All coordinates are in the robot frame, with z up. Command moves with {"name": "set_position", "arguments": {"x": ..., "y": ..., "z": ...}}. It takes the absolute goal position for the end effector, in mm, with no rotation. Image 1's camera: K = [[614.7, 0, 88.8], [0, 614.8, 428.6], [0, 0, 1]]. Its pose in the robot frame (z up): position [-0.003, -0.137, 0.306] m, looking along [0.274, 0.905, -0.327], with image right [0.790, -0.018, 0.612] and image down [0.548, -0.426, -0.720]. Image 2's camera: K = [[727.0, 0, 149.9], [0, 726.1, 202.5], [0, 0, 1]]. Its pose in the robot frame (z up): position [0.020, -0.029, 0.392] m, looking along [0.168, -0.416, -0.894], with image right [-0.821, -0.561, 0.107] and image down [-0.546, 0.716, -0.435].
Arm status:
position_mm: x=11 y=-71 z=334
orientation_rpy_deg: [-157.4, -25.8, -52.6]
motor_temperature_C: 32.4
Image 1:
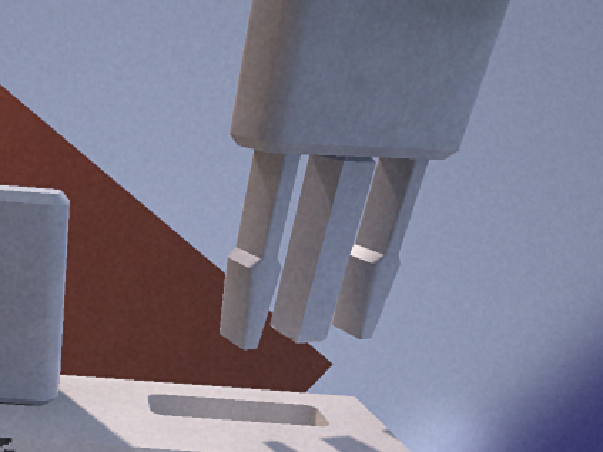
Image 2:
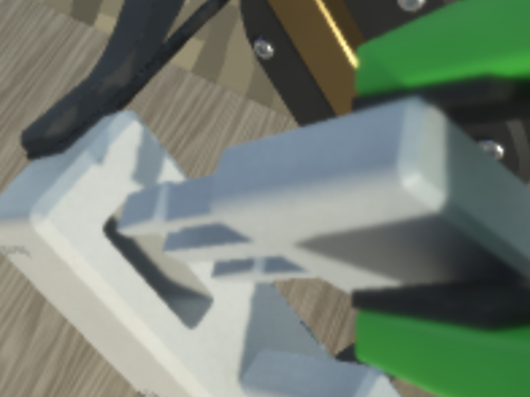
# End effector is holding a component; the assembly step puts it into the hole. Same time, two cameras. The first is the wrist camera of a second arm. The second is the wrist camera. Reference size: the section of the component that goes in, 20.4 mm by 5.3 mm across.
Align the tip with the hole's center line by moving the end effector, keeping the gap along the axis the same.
{"name": "set_position", "arguments": {"x": 6, "y": -71, "z": 331}}
